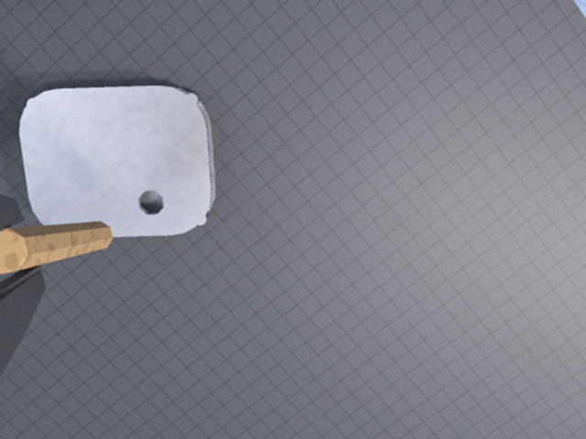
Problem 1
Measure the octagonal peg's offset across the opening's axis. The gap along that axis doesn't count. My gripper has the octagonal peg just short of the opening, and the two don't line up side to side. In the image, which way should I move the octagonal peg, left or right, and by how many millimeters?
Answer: Right, 3.5 mm

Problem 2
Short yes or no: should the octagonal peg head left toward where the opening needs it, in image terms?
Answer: No

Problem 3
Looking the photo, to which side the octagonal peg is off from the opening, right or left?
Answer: Left

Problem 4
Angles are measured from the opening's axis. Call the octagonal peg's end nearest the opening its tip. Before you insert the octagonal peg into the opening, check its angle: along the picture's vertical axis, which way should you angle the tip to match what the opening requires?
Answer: Up

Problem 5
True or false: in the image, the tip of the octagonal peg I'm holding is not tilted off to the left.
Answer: False

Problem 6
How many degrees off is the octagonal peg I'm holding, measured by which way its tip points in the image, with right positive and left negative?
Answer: -3°

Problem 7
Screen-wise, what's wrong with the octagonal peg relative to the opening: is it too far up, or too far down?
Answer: It's too far down on the screen.

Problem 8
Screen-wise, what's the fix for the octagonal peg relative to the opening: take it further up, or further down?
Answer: Take it further up on the screen.

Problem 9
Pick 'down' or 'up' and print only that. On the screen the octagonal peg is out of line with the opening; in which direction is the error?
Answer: down
